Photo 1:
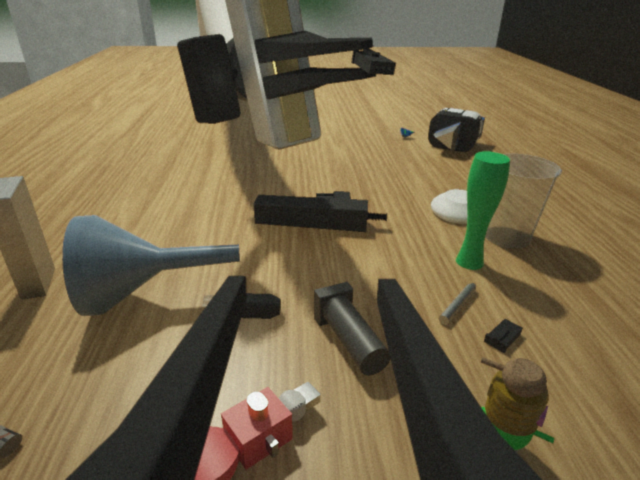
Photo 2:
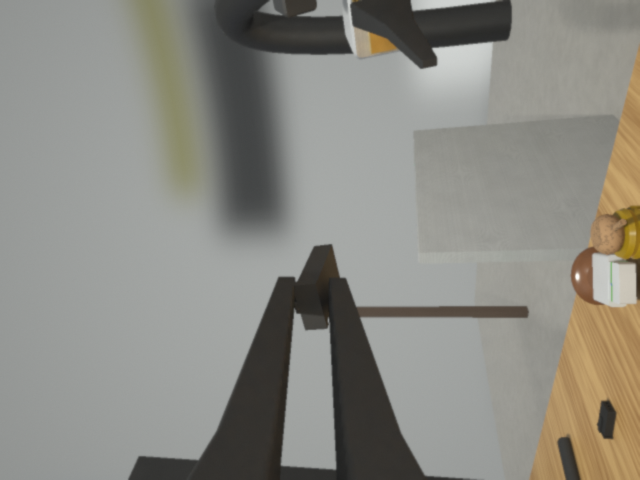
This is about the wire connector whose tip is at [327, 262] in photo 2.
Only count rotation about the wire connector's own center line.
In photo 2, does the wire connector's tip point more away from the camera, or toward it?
Away
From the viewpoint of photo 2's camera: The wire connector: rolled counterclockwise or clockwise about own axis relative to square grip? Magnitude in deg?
Counterclockwise, 14.5°
